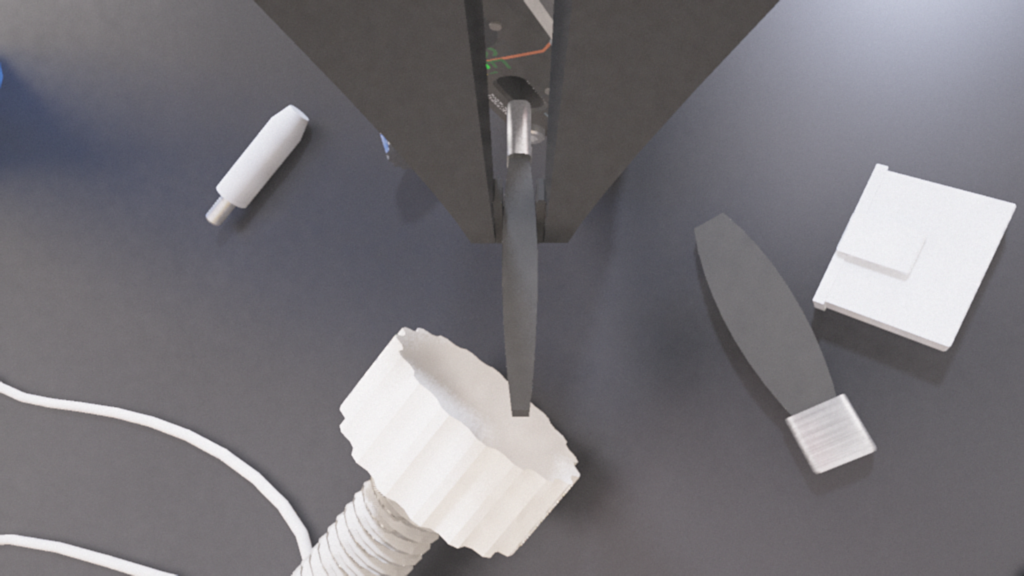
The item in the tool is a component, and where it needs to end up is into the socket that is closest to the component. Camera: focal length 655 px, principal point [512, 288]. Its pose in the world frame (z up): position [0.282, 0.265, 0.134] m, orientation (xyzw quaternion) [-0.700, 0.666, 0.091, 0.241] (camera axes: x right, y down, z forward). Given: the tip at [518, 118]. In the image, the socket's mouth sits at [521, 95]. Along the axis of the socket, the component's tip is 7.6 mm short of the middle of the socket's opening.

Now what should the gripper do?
Tilt the component's tail end 5.2° left and 9.1° farther from the camera, pivoting on its tip. Roll it 25.6° counterclockwise, as seen from its tail end. Shift the component 5.3 mm farther from the camera. Then guide it straight in.

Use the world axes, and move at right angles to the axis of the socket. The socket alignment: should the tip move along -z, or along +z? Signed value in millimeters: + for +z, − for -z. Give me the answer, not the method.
-4.6

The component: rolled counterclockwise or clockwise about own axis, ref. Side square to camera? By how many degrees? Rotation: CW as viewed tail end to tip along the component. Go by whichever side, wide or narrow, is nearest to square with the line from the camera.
0.0°

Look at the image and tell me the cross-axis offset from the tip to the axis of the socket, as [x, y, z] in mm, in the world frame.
[0.0, 2.6, -4.6]

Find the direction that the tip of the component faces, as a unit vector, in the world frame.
[0.98, 0.15, -0.10]

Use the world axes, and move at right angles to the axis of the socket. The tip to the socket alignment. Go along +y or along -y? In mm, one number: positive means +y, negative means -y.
2.6
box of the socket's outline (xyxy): [496, 77, 544, 111]
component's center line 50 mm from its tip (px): [520, 378]
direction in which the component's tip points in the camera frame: [0.00, -0.94, 0.34]
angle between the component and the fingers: 90.0°
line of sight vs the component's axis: 55.4°
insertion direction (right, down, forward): [0.10, -0.98, 0.19]
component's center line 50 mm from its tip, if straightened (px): [492, 382]
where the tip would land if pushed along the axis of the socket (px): [522, 81]
